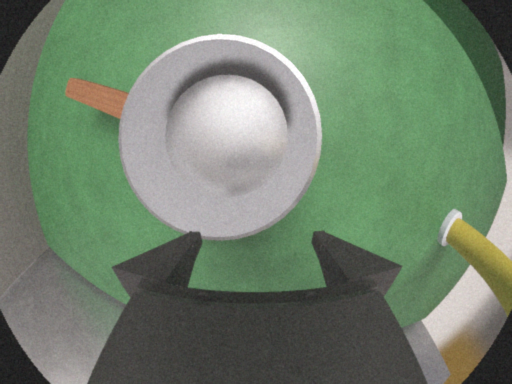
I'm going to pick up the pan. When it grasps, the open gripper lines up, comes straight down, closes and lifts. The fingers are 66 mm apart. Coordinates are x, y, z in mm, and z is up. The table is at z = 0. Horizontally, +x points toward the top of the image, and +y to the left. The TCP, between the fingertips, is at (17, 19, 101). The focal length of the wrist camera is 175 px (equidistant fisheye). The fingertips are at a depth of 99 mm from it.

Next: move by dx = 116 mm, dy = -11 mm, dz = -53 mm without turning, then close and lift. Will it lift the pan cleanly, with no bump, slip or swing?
No

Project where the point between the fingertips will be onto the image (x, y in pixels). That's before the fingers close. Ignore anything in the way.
(271, 61)

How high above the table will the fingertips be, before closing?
48 mm

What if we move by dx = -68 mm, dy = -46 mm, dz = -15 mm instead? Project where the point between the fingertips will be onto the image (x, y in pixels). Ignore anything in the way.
(307, 287)

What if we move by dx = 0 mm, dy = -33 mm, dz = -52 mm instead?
(294, 202)

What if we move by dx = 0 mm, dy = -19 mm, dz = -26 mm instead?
(283, 217)

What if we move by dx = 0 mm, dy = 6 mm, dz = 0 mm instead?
(247, 239)
